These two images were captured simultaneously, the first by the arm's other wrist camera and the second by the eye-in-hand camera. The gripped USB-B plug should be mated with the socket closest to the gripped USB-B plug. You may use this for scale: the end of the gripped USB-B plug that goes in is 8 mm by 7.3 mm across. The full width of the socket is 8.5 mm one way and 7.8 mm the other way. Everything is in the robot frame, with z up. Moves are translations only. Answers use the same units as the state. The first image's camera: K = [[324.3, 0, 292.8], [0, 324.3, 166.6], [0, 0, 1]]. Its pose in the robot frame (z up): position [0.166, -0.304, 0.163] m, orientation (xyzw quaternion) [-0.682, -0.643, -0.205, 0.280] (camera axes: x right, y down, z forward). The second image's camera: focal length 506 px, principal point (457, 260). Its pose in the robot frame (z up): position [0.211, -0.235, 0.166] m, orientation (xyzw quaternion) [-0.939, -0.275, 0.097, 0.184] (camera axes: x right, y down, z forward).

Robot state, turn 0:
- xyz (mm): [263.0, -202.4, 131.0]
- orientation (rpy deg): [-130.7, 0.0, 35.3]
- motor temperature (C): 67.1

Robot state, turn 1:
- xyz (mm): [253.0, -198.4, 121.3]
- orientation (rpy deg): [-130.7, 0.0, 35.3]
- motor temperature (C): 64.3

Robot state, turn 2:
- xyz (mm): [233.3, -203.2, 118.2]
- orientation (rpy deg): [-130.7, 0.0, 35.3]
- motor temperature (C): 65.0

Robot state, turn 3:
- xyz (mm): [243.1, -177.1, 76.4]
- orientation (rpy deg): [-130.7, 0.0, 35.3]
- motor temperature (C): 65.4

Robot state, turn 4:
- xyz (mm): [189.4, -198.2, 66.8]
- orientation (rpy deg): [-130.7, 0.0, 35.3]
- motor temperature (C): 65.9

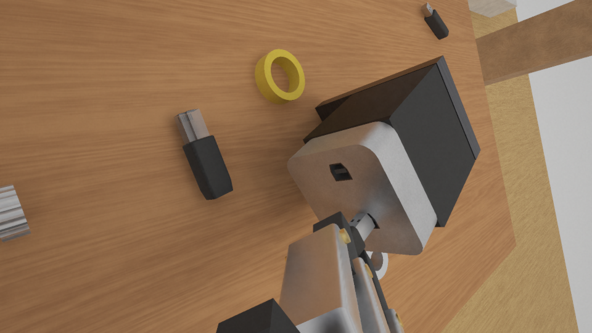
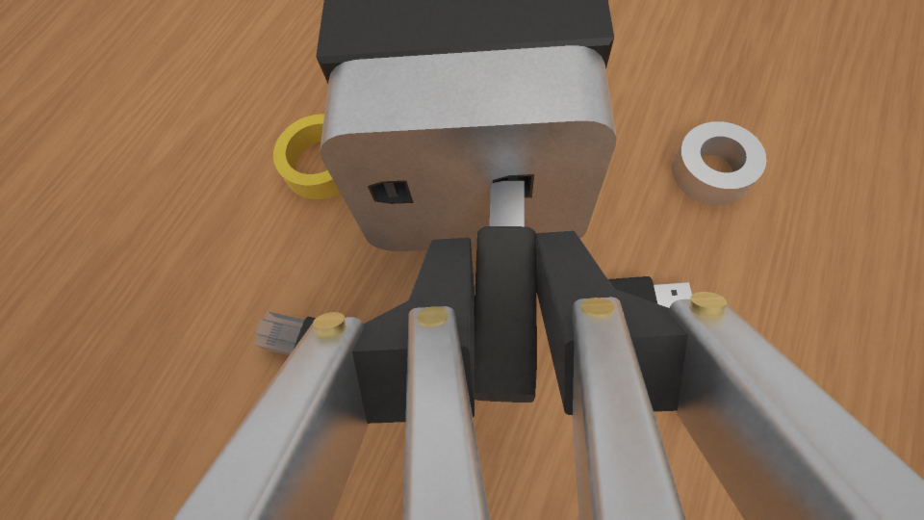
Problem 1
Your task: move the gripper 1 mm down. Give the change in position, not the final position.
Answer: [0.0, 0.0, -1.0]
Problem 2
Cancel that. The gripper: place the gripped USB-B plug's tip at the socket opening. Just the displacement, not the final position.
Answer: [0.9, 1.0, 0.3]
